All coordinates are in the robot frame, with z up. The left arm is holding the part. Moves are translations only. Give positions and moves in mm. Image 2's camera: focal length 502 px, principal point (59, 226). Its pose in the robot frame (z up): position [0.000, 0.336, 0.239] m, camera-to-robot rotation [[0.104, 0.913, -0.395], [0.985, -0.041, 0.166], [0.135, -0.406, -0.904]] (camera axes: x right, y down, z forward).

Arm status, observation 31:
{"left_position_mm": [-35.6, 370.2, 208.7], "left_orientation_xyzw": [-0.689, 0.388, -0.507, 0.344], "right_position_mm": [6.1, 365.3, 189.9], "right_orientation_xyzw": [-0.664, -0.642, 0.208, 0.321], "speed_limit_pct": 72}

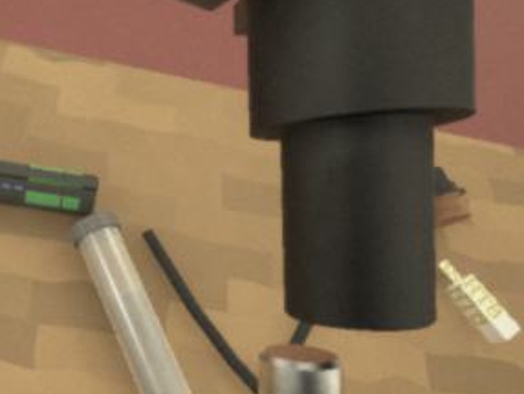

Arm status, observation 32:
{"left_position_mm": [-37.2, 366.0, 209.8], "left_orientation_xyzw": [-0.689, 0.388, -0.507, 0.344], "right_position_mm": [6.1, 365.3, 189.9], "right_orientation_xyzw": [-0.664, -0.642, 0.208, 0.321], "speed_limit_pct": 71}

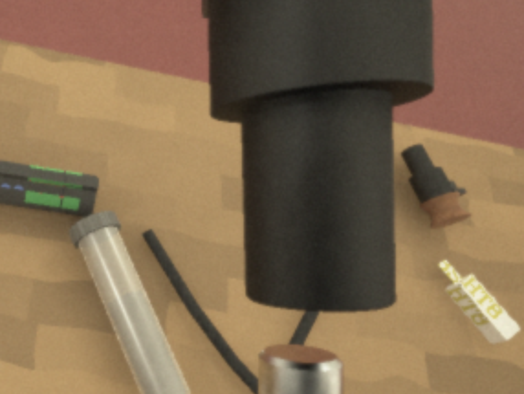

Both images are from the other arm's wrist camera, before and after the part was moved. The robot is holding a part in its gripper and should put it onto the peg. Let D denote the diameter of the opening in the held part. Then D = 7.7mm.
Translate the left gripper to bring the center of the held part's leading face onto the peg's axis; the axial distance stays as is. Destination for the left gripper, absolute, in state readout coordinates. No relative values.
[-37.7, 365.2, 208.7]
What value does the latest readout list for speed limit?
71%
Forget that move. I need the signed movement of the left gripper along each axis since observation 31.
[-1.6, -4.2, 1.1]
